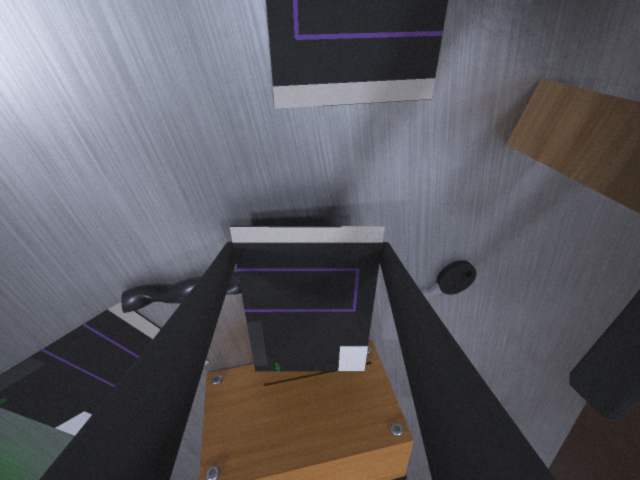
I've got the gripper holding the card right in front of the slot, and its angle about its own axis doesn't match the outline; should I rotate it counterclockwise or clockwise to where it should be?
Rotate it 11° counterclockwise.
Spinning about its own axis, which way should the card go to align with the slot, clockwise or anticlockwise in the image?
It should go anticlockwise.
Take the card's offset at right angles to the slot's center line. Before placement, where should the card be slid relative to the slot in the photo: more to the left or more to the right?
It should be slid more to the right.
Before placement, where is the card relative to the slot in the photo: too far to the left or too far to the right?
It's too far to the left.
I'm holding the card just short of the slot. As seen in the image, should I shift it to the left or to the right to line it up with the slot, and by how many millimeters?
To the right, 4.4 mm
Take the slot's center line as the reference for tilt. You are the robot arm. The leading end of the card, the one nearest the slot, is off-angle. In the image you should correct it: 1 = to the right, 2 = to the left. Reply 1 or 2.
1
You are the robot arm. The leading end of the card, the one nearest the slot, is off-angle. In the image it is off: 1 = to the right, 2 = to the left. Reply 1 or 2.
2
